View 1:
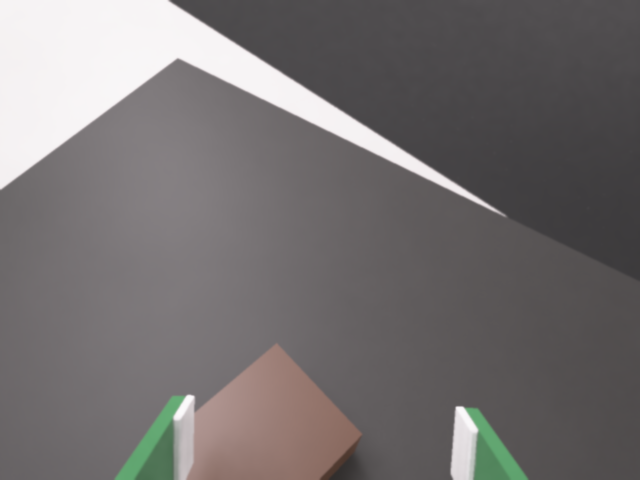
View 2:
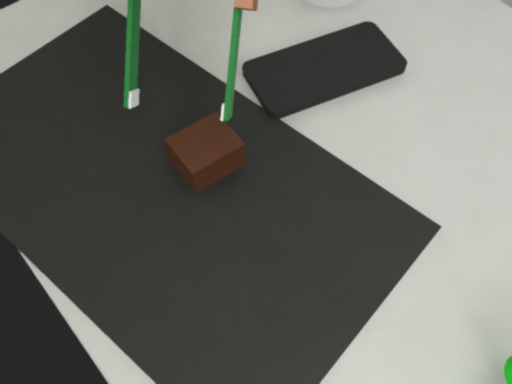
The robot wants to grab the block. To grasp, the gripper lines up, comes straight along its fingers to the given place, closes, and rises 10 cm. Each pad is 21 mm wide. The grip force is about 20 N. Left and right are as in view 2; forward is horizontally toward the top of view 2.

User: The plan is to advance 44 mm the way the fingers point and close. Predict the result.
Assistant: A finger hits the block on the way in.
